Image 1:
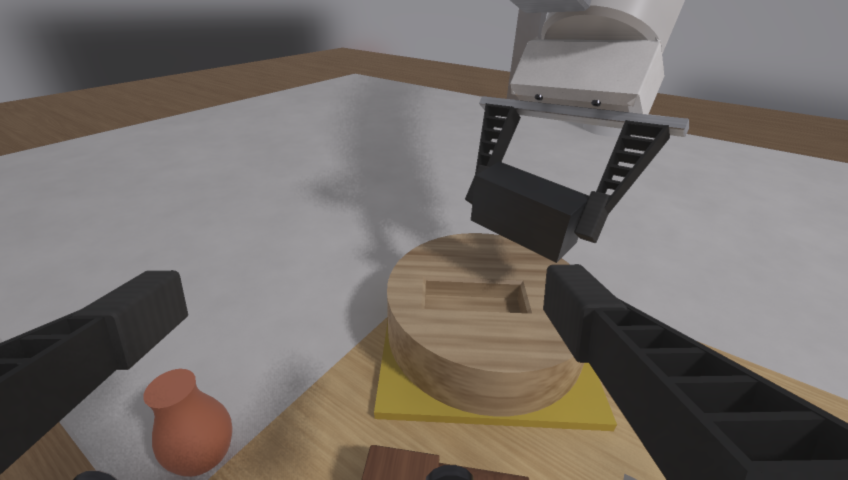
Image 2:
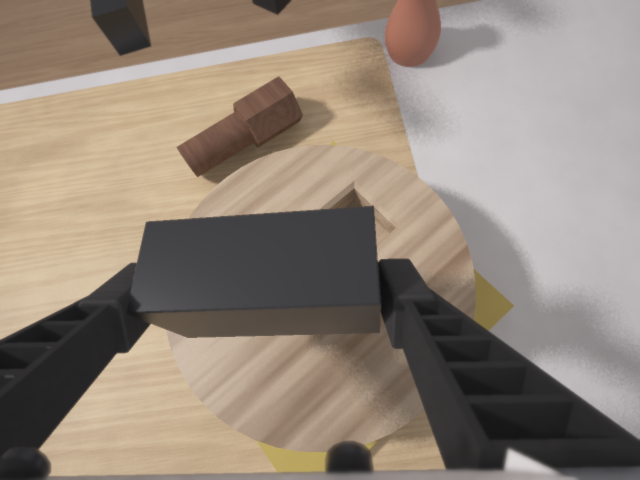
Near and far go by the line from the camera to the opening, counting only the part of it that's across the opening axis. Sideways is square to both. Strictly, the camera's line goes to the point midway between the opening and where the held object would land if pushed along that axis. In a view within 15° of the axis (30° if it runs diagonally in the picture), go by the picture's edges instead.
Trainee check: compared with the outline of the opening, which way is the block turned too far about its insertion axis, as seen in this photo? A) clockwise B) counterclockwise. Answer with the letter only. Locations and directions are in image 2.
A
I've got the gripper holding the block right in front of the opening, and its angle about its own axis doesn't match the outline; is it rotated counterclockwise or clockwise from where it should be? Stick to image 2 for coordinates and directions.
It's rotated 40° clockwise from where it should be.
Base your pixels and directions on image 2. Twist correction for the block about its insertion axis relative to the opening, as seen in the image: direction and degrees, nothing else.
counterclockwise 40°
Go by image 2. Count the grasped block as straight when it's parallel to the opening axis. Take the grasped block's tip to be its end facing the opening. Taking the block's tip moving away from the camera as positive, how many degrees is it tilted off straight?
-5°
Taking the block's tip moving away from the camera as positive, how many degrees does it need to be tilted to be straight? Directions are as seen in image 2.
5°
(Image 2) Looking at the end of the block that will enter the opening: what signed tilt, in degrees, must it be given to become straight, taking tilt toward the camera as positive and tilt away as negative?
-5°
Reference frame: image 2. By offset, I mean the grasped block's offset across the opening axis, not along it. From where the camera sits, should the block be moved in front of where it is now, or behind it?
behind
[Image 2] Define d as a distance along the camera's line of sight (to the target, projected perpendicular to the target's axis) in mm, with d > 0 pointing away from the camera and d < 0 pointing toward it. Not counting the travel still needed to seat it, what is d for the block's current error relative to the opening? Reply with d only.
-22.3
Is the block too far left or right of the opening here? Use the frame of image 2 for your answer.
left
